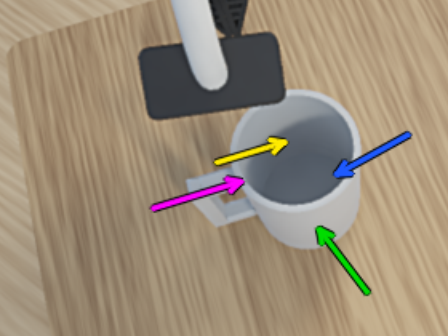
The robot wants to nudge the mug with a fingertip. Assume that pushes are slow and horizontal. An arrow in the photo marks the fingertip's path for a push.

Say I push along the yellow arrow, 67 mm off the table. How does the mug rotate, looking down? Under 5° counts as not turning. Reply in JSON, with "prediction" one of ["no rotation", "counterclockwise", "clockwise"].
{"prediction": "clockwise"}
